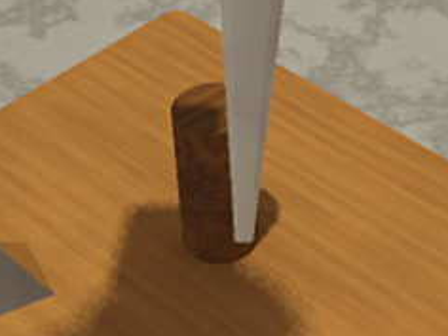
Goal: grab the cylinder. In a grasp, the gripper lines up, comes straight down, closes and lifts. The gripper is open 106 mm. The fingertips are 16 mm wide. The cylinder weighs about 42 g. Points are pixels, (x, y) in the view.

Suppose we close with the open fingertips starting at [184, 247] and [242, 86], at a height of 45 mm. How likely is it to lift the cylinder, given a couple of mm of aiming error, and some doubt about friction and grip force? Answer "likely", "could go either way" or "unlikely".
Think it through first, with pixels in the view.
Way in: clear.
The fingers overlap it by 30 mm from their tips.
Width at the pads: 34 mm
Once gripped, the pads press on it head-on.
Weight: about 42 g
Center of mass: [216, 174], 0 mm horizontally from the middle of where it's gripped
The pads can hold that.
Answer: likely
